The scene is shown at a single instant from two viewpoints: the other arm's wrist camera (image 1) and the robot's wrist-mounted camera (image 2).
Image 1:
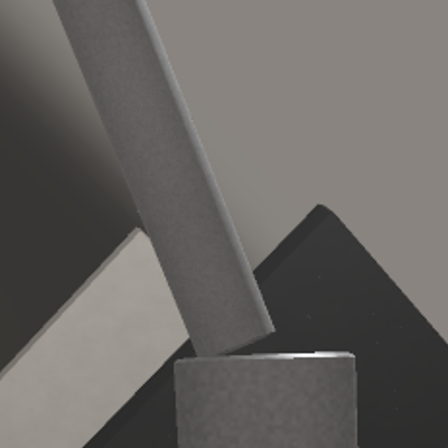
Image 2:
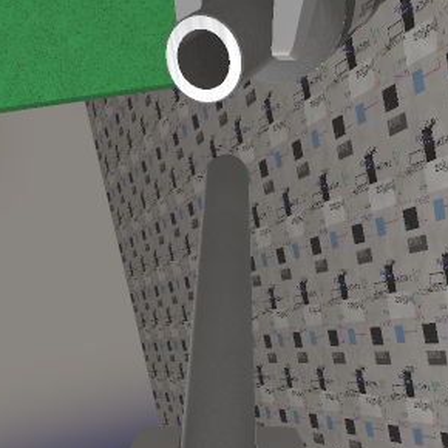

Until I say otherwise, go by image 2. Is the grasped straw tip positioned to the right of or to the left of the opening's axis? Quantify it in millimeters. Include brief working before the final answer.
Leading end at (226, 176), opening at (203, 59)
Gap along the axis ≈ 1.8 mm
Pushed straight in, it lands at (229, 173)
Its miss has a component of 24.8 px right
Scale that way ≈ 4.25 px/mm
Offset = 24.8 / 4.25 = 5.8 mm
So: Right, 5.8 mm

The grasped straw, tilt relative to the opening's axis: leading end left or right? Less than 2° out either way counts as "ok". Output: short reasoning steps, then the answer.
Leading end at (226, 176)
50 mm back along its center line: (223, 266)
If it were straight, that would be at (134, 267)
The difference has a component of 85.2 px right
At about 5.07 px/mm, that's 85.2 / 5.07 = 16.8 mm
Its back end leans asin(16.8 / 50) = 20° that way, so its leading end points left
So: Left

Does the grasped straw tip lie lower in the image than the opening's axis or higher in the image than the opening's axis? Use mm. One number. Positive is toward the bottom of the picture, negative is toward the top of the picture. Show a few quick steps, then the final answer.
Leading end at (226, 176), opening at (203, 59)
Gap along the axis ≈ 1.8 mm
Pushed straight in, it lands at (229, 173)
Its miss has a component of 110.8 px toward the bottom of the picture
Scale that way ≈ 4.63 px/mm
Offset = 110.8 / 4.63 = 23.9 mm
So: 23.9
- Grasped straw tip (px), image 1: (237, 347)
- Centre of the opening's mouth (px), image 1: (264, 356)
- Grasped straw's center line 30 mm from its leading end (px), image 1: (139, 102)
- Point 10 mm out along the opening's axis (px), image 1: (260, 252)
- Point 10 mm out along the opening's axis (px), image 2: (185, 71)
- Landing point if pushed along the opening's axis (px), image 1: (238, 362)

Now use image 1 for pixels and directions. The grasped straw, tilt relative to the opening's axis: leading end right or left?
Right

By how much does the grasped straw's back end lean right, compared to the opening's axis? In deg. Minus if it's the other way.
-20
